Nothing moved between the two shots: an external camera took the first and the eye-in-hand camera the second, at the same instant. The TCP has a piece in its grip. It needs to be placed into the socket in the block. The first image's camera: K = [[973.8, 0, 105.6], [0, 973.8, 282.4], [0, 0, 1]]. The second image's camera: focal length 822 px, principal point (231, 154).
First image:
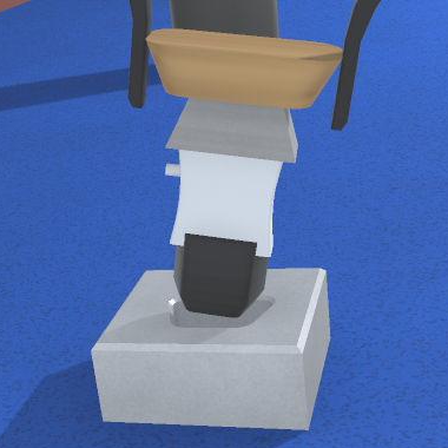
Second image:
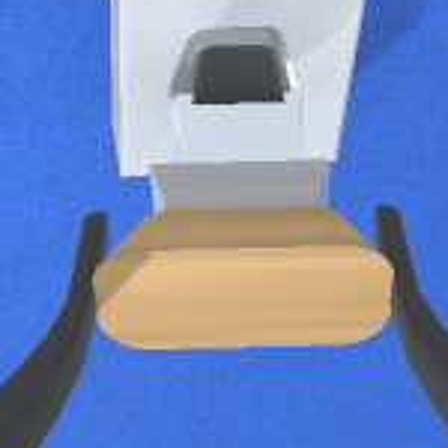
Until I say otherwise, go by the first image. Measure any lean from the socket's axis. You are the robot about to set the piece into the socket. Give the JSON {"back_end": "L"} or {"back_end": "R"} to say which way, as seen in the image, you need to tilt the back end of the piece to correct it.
{"back_end": "L"}

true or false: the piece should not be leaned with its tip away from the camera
true

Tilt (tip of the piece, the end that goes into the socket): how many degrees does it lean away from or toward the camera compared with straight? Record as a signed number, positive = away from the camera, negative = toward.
2°

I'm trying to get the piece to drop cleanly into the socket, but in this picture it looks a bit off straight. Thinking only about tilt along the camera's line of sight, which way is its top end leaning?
Toward the camera

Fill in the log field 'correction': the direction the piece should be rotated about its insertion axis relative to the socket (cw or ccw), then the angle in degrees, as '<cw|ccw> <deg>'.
cw 6

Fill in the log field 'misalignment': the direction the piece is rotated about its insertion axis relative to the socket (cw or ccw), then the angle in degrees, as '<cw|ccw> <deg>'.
ccw 6

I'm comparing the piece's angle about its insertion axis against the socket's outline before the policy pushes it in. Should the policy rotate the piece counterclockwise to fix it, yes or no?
No.
